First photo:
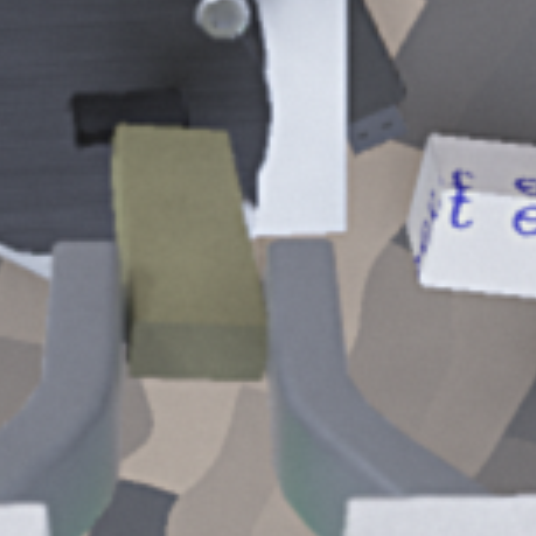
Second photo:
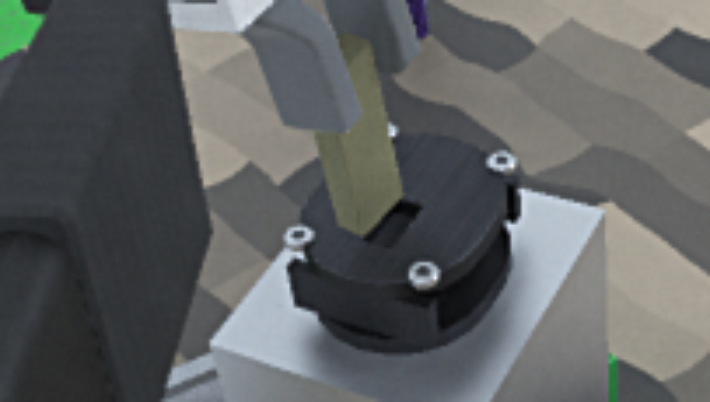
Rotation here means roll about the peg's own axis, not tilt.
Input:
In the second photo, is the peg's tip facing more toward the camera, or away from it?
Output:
away
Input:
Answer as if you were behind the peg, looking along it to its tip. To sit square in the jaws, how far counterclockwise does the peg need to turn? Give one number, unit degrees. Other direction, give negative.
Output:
7
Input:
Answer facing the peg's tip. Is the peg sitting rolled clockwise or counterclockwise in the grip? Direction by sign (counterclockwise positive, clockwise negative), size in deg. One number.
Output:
7
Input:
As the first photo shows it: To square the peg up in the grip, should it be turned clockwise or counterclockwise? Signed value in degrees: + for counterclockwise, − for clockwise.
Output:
7
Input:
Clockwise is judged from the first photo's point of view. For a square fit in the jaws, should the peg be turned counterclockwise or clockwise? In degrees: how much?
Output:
counterclockwise, 7 deg
